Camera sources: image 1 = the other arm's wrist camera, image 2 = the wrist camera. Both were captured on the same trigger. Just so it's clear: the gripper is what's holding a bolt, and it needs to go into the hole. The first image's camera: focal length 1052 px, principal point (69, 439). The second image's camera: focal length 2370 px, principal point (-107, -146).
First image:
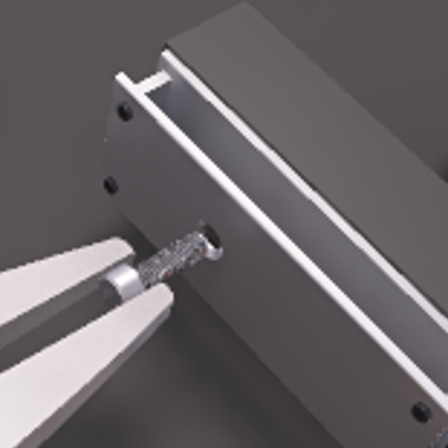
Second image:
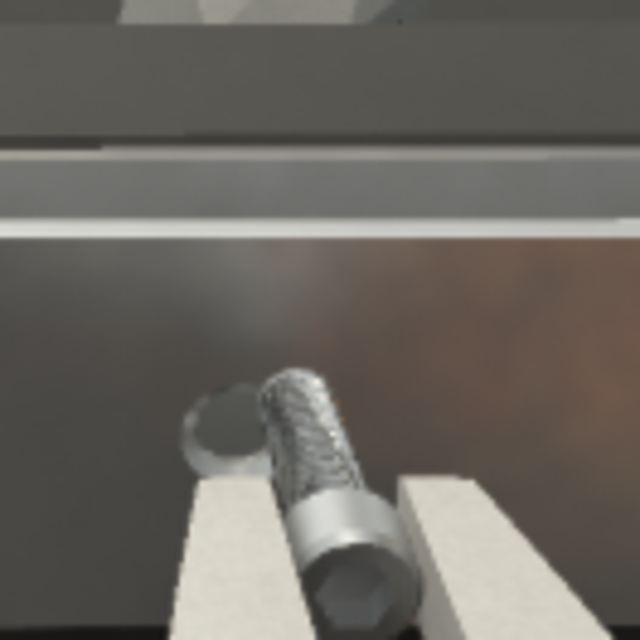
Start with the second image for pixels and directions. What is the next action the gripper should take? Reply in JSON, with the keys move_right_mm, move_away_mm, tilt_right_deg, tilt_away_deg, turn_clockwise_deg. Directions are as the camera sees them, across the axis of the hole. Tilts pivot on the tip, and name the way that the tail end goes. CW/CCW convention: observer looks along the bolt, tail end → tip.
{"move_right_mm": -4.8, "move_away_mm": 6.0, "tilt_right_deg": 0, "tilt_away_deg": 0, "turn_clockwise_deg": 0}
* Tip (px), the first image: (199, 243)
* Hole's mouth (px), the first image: (207, 240)
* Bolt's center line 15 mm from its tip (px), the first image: (145, 276)
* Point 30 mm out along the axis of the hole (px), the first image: (103, 303)
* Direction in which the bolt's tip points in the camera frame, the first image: [0.79, -0.51, 0.34]
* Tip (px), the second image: (295, 402)
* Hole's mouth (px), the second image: (239, 435)
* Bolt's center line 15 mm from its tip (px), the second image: (330, 515)
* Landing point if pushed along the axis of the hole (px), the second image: (281, 355)
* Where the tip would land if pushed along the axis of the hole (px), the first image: (223, 229)

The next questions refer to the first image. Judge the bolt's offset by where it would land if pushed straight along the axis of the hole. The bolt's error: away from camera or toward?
Toward the camera.
